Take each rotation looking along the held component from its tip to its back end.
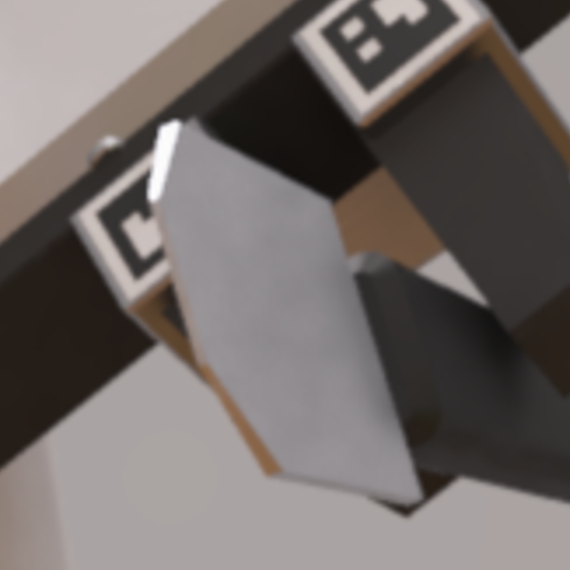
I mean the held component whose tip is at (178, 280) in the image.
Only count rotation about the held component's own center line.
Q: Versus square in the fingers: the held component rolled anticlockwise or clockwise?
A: Clockwise
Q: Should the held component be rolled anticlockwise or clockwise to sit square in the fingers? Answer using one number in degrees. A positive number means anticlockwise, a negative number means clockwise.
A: 19
